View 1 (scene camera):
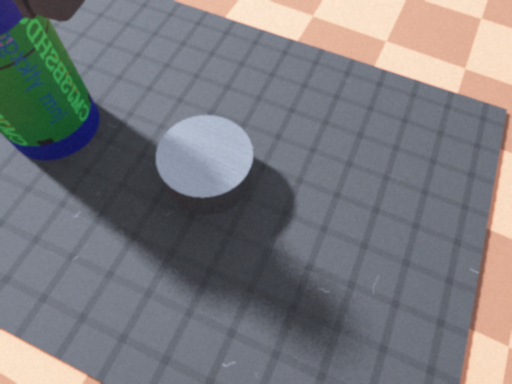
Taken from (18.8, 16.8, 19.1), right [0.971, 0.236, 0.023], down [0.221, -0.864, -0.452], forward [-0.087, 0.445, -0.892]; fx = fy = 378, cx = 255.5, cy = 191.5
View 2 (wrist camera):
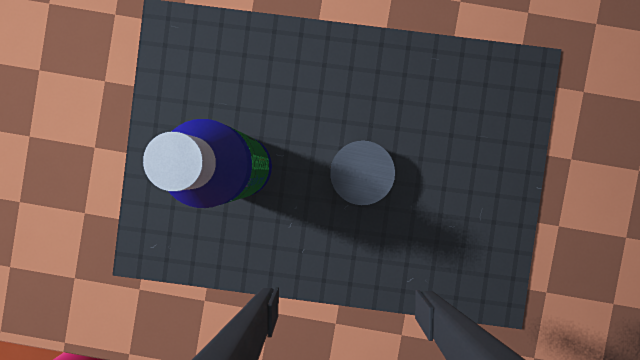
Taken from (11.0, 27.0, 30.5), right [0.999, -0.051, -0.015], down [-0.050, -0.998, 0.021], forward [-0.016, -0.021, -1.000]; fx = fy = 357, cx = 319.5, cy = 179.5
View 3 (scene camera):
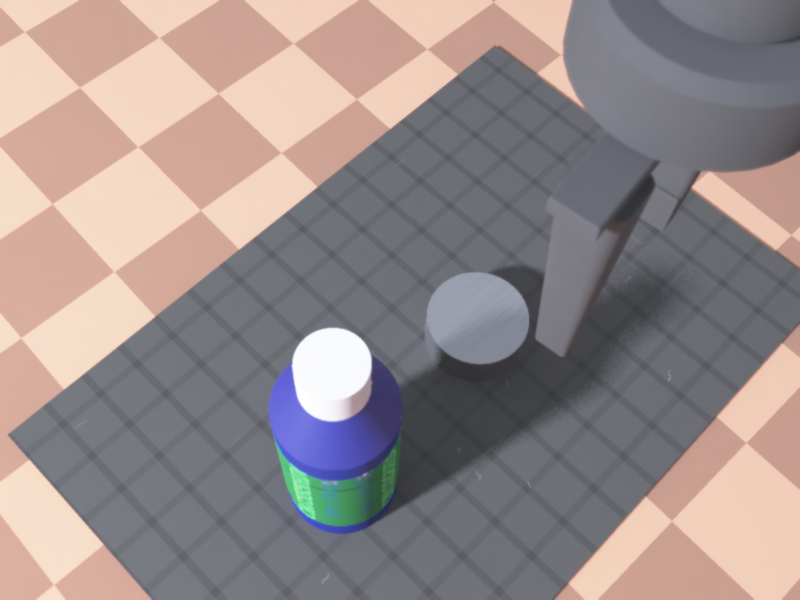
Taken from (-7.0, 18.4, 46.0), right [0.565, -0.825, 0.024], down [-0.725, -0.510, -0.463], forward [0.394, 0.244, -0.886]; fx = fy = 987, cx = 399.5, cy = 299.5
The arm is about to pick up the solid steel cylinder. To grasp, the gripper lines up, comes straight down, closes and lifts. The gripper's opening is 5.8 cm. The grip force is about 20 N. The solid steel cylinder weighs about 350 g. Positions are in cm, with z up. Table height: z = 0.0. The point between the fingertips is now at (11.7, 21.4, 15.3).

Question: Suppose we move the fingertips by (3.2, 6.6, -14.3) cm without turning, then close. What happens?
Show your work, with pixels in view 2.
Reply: Open fingertips: (335, 157) and (406, 158)
Their height above the table: 1.0 cm
Way in: a finger hits the solid steel cylinder at (335, 164).
Answer: A finger hits the solid steel cylinder on the way in.

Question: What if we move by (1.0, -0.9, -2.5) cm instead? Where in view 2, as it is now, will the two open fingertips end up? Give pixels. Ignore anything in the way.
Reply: (305, 300) and (422, 302)

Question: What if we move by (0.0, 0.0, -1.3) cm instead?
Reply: (282, 290) and (407, 293)
